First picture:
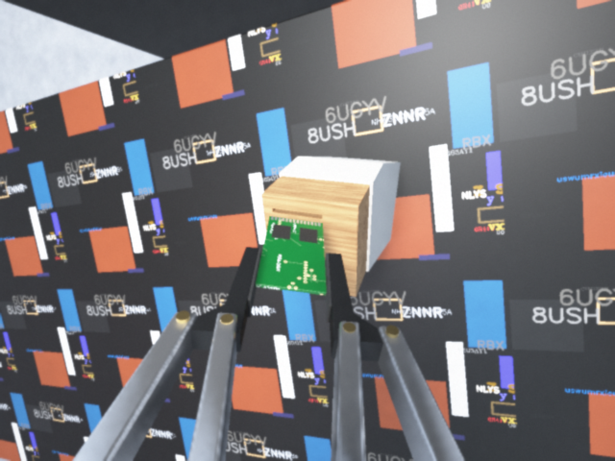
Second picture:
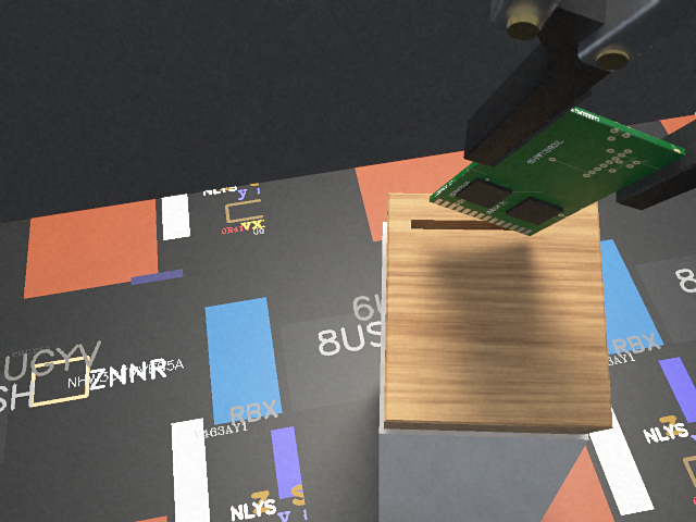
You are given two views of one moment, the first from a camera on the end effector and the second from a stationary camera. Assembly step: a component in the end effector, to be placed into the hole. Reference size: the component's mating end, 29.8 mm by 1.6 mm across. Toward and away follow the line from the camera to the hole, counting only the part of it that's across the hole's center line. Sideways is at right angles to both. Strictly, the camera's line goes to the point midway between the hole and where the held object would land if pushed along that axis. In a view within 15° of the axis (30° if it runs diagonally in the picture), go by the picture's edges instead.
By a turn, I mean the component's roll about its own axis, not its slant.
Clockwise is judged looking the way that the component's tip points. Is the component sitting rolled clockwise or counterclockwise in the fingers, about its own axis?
clockwise
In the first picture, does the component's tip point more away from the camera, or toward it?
away
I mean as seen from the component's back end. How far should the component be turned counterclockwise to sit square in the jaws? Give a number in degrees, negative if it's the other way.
4
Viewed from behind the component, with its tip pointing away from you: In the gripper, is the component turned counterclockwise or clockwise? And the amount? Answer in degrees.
4° clockwise
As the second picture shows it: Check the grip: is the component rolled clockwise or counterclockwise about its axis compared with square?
clockwise
